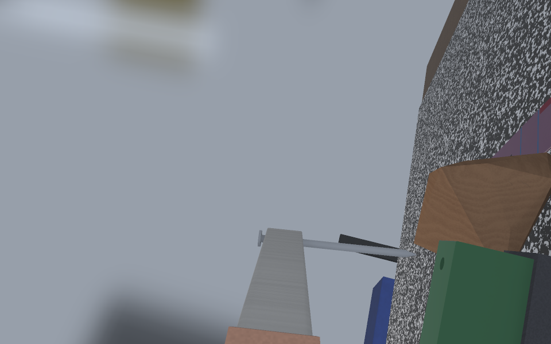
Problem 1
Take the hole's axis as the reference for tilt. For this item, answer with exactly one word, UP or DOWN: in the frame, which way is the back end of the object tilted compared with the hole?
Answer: DOWN

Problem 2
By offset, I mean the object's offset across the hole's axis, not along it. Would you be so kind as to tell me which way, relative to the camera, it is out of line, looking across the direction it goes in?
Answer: Toward the camera

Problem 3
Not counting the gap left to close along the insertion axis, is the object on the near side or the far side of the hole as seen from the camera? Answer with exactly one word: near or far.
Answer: near

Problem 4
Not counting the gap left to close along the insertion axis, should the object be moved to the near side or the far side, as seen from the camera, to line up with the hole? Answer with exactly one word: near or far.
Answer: far

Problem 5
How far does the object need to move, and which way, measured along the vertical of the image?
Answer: 0.9 mm toward the bottom

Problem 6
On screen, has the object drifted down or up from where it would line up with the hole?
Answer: Up

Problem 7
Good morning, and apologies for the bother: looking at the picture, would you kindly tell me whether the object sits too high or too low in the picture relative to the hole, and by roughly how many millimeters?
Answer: Too high, by 0.9 mm

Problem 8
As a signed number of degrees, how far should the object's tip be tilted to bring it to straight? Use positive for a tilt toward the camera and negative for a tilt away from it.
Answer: +6.2°

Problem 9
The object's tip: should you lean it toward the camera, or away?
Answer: toward
